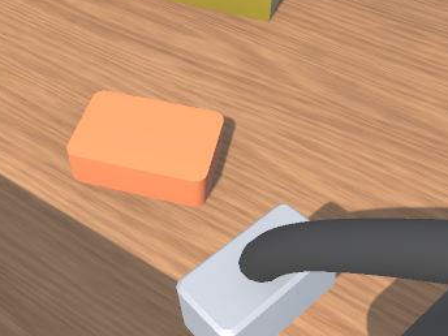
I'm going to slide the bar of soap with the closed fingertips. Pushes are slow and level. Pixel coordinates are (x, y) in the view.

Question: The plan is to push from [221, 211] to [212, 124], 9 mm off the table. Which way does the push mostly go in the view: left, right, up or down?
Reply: up

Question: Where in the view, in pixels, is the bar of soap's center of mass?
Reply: [147, 146]

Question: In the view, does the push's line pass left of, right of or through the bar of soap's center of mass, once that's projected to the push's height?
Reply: Right of it

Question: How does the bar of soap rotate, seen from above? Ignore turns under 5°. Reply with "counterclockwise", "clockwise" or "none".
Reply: counterclockwise
